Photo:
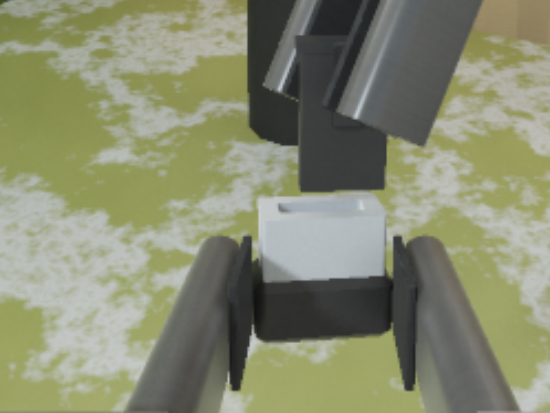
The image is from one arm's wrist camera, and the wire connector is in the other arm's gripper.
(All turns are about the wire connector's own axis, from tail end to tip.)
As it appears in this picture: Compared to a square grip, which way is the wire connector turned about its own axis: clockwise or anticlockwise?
Clockwise
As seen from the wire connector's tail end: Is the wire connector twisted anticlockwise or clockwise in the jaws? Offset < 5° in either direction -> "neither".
Clockwise
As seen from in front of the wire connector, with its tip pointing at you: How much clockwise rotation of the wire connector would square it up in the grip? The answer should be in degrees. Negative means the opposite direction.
29
